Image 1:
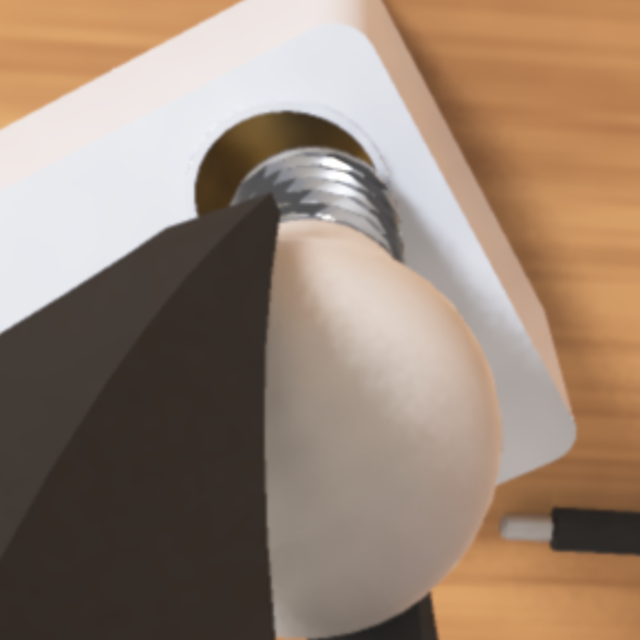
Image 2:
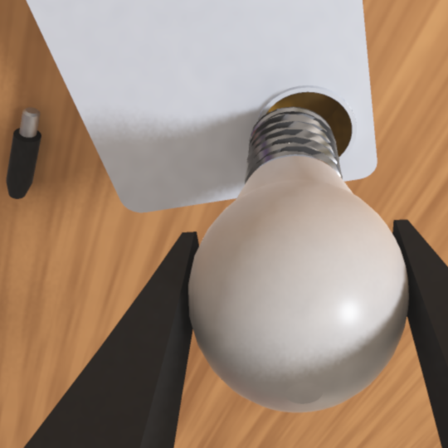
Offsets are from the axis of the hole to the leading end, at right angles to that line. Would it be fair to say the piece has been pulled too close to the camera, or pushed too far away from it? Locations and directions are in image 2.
pushed
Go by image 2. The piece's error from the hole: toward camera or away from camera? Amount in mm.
Away from camera, 2.2 mm.
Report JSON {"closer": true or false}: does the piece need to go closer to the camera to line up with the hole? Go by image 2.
{"closer": true}
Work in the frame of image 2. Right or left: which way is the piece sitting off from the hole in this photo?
left
